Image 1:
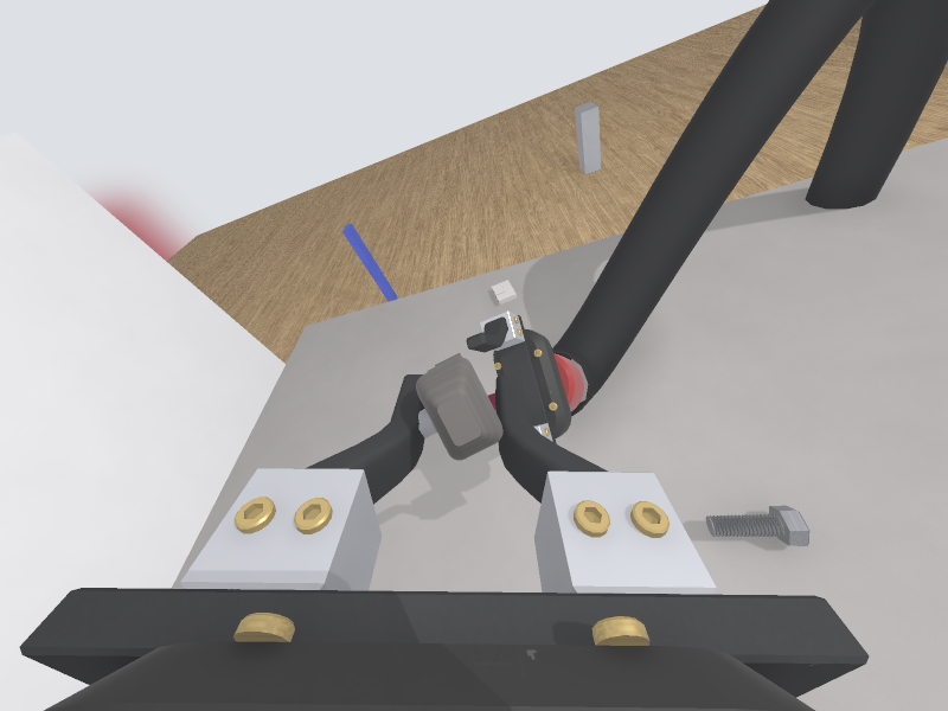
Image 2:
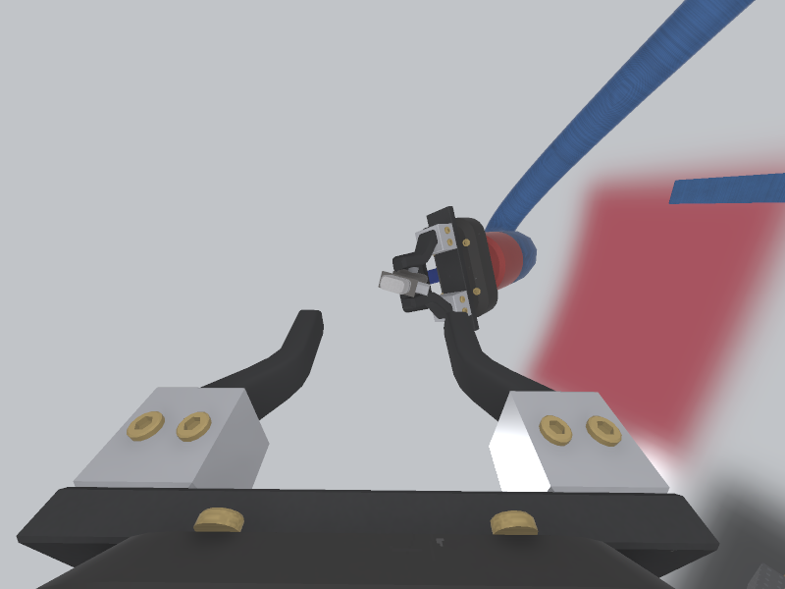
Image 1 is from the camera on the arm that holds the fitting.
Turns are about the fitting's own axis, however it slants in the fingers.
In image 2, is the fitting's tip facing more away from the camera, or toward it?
Toward
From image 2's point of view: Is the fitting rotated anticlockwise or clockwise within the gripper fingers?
Clockwise
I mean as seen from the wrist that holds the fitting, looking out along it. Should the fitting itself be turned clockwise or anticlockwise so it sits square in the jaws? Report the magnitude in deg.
27° clockwise
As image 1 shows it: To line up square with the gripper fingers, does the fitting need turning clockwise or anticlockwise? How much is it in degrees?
27° clockwise
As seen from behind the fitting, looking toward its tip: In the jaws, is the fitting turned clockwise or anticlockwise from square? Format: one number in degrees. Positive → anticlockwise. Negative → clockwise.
27
